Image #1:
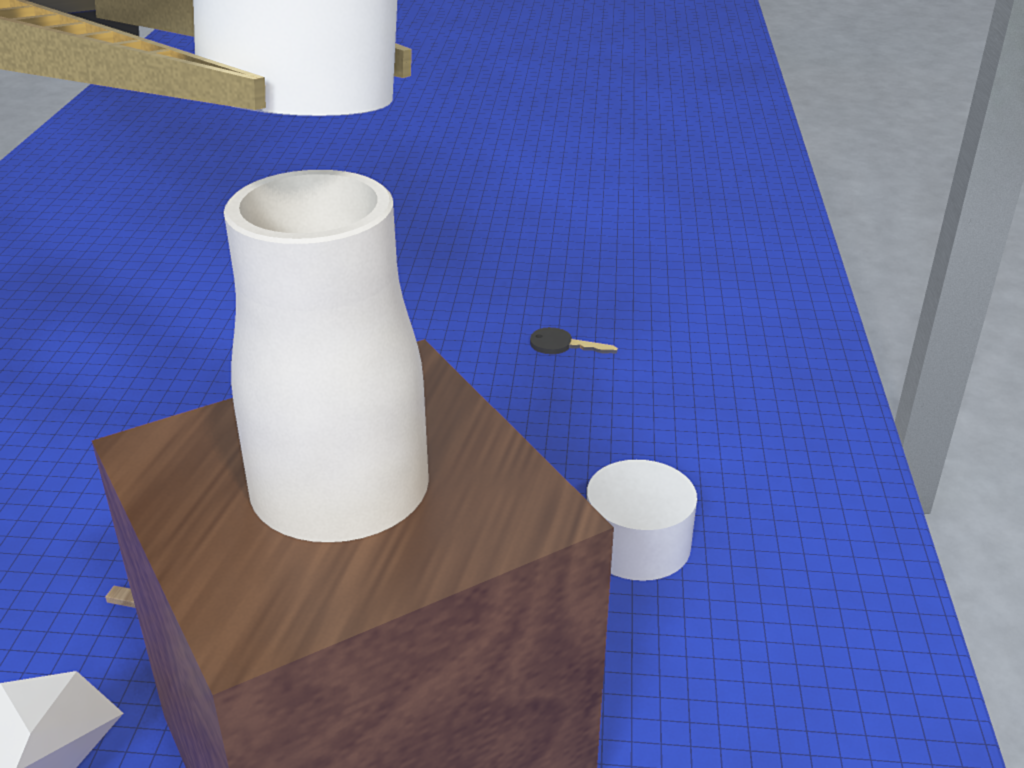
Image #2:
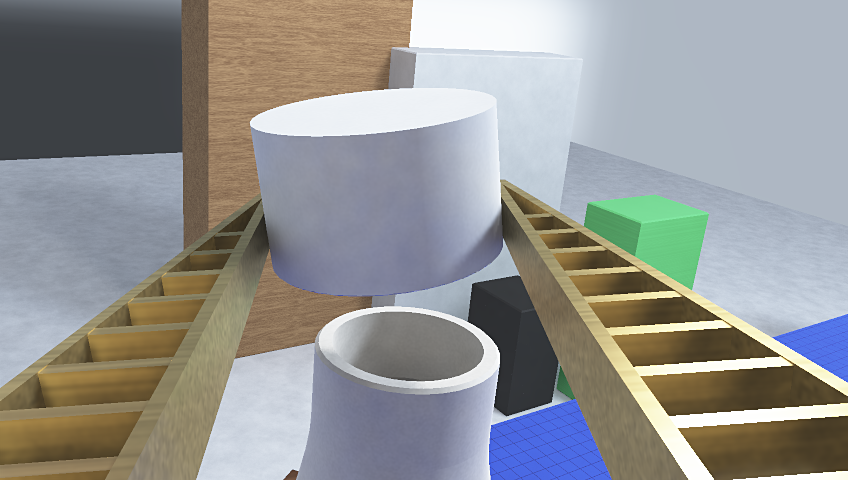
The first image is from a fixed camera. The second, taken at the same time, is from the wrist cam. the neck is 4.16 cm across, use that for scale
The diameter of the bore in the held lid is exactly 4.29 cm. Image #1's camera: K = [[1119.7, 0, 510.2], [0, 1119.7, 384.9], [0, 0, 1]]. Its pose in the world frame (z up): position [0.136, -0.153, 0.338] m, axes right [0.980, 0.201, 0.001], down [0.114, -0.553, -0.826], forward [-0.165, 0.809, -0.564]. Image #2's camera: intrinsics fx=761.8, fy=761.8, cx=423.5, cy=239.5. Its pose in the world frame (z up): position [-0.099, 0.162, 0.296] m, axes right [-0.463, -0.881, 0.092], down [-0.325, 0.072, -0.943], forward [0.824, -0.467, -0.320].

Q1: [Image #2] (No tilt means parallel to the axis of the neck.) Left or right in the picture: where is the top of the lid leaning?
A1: Left

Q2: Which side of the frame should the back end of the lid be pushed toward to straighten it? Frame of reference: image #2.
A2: Right

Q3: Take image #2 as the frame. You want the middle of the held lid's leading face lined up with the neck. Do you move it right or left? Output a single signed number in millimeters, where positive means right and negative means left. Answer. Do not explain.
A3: 6.0

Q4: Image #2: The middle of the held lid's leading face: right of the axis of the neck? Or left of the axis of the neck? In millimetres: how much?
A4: Left, 6.0 mm

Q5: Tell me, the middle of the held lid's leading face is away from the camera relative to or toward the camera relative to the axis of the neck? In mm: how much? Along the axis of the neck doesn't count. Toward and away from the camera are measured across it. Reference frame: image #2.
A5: Toward, 7.8 mm

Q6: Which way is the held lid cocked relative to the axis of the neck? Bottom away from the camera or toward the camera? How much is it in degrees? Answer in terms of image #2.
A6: Away, 1°

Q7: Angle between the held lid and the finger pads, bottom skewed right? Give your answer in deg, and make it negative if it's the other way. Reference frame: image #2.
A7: 2
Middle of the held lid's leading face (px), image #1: (295, 92)
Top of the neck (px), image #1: (308, 202)
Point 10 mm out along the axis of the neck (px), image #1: (304, 164)
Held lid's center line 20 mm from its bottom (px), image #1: (296, 7)
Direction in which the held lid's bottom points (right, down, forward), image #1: [-0.09, 0.89, 0.44]
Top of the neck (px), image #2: (408, 343)
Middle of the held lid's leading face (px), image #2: (388, 249)
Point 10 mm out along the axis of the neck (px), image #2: (412, 302)
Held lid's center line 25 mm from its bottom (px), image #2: (375, 128)
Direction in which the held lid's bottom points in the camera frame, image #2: [0.08, 0.94, 0.34]
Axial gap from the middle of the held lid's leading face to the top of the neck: 24.5 mm
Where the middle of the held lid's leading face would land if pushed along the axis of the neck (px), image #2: (379, 357)
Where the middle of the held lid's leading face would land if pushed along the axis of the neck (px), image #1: (306, 186)
